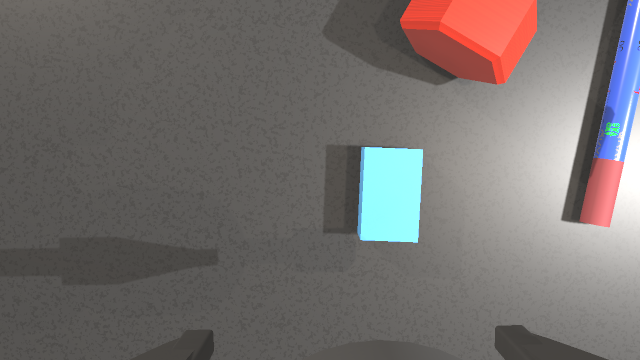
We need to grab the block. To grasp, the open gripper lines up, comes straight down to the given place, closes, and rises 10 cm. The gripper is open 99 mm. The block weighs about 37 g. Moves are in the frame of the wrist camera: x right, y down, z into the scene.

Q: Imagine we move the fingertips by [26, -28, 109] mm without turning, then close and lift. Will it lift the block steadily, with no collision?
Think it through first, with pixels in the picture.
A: Open fingertips: [300, 228] and [465, 225]
Their height above the table: 17 mm
Way in: clear.
The fingers overlap it by 6 mm from their tips.
Width at the pads: 33 mm
Once gripped, the pads press on it about 5° from head-on.
Weight: about 37 g
Center of mass: [388, 193], 20 mm horizontally from the middle of where it's gripped
The pads can hold that.
Answer: Yes.
